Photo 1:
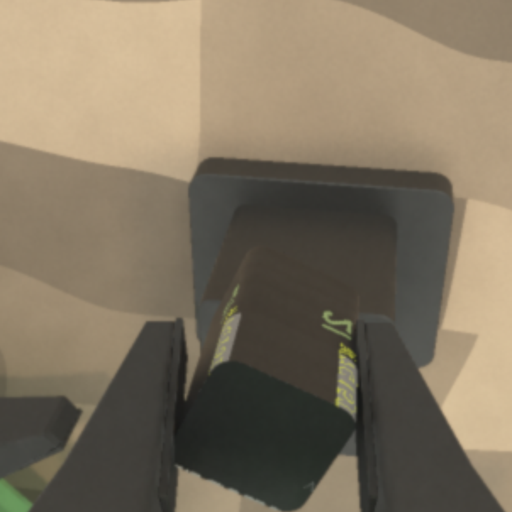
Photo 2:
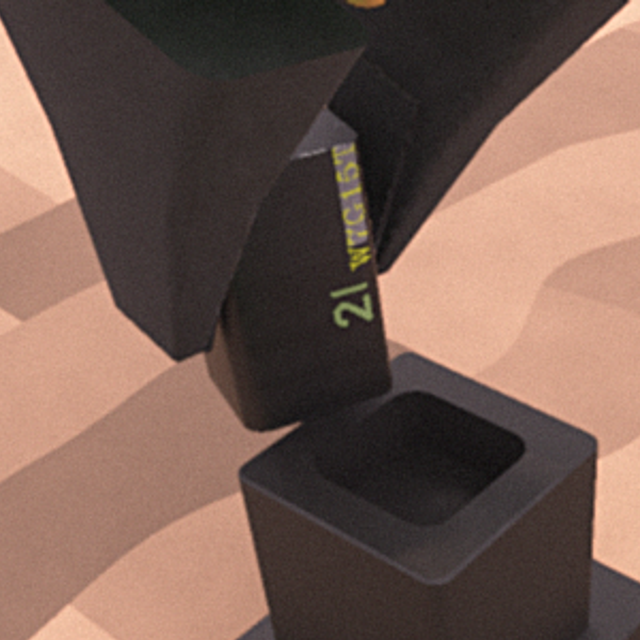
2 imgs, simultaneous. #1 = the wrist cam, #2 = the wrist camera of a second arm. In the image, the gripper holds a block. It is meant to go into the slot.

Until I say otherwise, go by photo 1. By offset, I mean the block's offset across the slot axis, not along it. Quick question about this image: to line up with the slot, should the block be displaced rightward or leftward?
It should be displaced rightward.
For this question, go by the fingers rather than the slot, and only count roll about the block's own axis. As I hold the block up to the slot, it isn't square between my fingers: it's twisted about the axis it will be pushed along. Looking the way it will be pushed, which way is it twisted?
Clockwise
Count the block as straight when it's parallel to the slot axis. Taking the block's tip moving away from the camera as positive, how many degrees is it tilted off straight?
5.3°
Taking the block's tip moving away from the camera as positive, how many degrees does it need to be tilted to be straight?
-5.3°
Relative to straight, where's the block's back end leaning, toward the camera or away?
It's leaning toward the camera.
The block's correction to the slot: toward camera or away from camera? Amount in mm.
Away from camera, 17 mm.
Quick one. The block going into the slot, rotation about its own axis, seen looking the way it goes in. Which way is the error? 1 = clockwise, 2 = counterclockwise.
1
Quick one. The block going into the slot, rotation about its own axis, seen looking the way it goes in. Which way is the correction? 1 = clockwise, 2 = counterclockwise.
2
